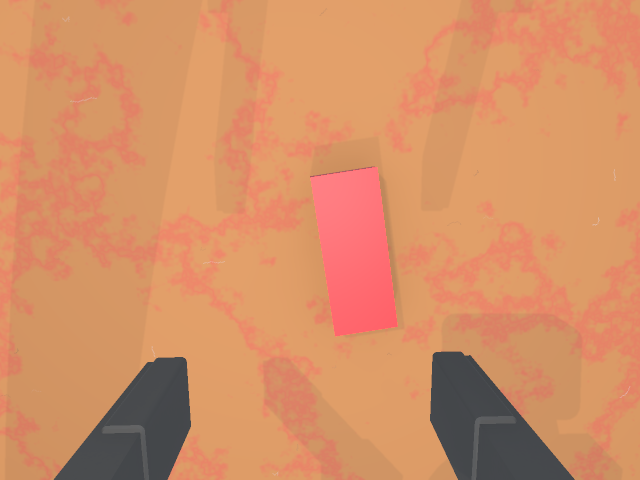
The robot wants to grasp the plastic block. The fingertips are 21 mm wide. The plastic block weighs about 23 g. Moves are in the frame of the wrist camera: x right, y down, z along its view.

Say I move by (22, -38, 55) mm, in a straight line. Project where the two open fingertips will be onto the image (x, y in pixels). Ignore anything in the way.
(279, 258) and (450, 256)

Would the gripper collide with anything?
No.
